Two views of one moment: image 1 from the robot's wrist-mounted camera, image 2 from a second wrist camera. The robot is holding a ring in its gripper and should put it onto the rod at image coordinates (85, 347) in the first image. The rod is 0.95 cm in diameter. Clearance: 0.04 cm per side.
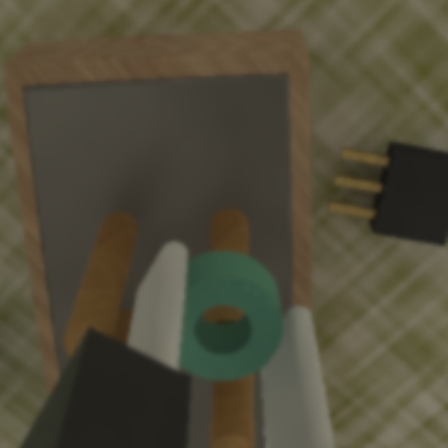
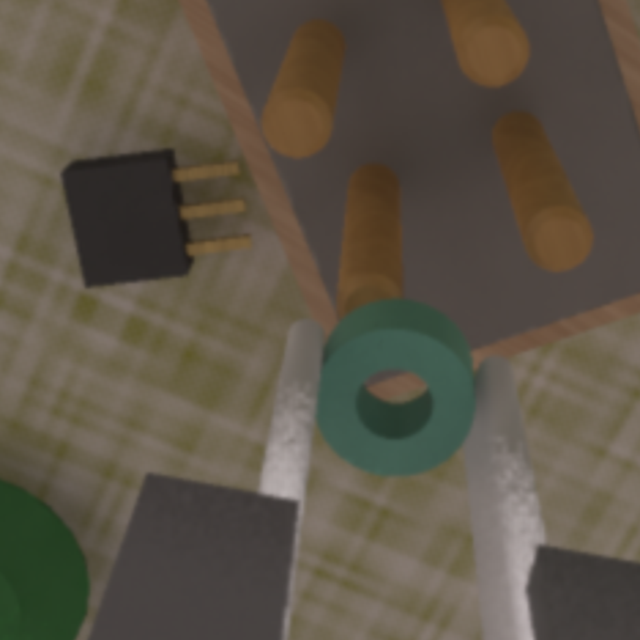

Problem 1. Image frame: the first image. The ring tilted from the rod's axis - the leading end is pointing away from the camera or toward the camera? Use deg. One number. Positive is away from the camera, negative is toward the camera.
0

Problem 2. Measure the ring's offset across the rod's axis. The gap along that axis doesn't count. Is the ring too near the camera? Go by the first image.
Yes

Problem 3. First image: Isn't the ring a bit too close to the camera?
Yes

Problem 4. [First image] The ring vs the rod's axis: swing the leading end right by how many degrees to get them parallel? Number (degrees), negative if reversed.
2

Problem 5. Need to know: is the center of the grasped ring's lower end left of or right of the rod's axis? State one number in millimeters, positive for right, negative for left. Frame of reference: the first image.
24.6

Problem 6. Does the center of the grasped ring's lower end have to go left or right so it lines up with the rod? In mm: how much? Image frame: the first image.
left, 24.6 mm
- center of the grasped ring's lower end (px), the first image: (222, 301)
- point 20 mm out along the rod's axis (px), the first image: (70, 403)
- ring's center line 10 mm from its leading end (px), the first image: (223, 327)
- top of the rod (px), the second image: (559, 242)
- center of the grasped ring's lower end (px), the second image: (396, 369)
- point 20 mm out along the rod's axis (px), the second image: (581, 295)
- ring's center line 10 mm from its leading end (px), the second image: (394, 400)
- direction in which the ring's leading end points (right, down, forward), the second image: [0.03, -0.31, 0.95]
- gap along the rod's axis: 0.5 mm
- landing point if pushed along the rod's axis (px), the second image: (396, 367)
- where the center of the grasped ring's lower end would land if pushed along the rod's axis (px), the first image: (222, 299)

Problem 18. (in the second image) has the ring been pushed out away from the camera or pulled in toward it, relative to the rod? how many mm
pushed out away from the camera, 14.2 mm
